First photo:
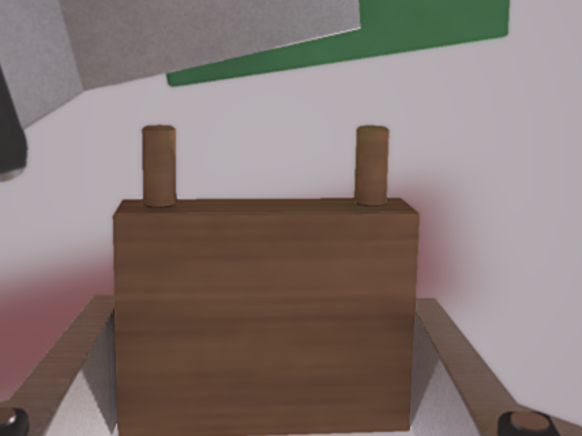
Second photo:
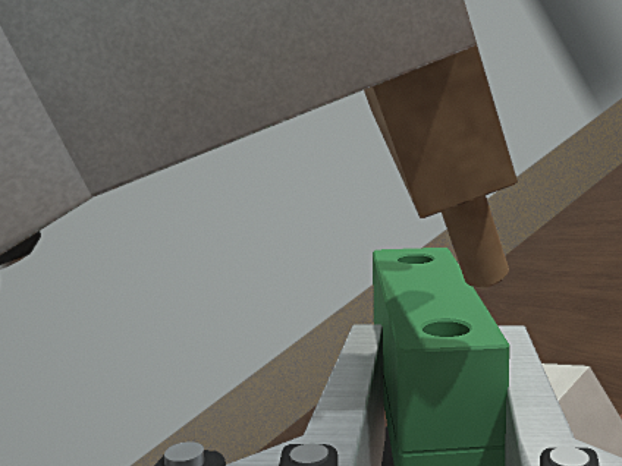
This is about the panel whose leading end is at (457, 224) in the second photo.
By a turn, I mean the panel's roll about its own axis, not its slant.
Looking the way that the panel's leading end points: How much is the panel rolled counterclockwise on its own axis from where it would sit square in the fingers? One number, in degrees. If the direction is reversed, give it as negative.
-4
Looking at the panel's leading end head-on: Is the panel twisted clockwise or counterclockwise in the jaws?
counterclockwise
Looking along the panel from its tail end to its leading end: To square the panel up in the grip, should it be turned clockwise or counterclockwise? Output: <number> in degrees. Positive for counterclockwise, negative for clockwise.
+4
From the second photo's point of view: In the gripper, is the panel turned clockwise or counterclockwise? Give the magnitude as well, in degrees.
clockwise, 4 deg
